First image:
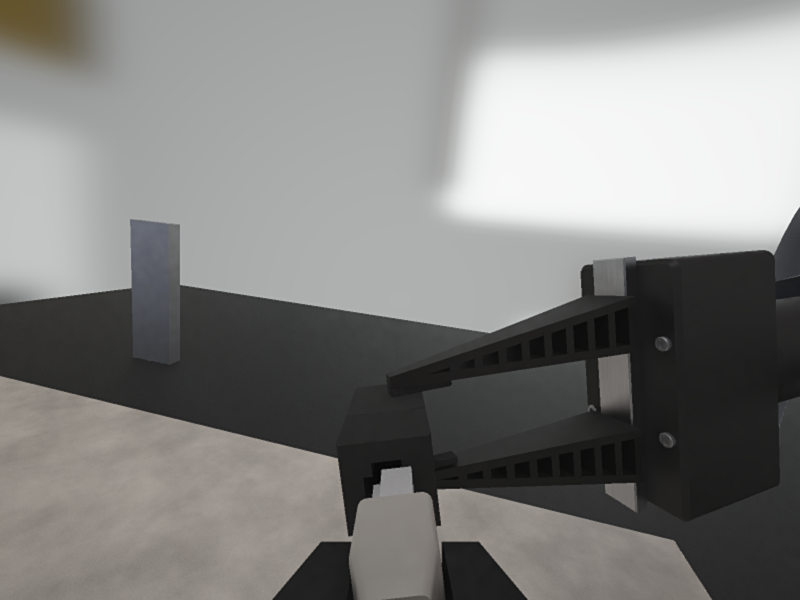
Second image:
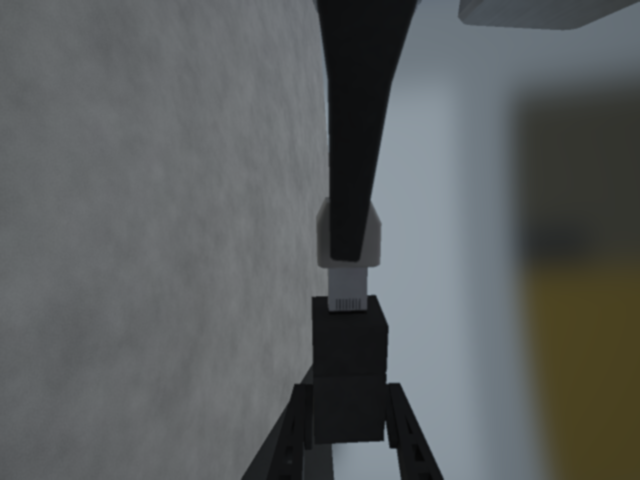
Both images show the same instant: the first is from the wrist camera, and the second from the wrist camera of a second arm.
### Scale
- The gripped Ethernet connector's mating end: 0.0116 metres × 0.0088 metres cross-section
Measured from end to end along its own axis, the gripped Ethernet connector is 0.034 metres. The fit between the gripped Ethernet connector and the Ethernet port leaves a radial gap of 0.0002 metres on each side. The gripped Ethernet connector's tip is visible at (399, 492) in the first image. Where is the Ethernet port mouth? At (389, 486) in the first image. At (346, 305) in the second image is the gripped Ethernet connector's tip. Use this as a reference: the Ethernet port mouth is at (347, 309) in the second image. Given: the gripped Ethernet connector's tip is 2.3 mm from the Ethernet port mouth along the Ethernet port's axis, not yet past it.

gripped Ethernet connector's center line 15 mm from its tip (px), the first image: (399, 540)
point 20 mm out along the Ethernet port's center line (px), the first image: (386, 551)
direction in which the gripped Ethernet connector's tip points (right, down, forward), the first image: [-0.01, -0.07, 1.00]
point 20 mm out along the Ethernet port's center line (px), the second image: (347, 249)
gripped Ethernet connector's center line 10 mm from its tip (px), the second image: (347, 276)
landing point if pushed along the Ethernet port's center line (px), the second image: (346, 312)
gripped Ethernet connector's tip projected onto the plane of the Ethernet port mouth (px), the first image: (399, 486)
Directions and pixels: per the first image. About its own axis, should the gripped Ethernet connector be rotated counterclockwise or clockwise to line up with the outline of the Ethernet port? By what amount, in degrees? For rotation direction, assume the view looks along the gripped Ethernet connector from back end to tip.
0°
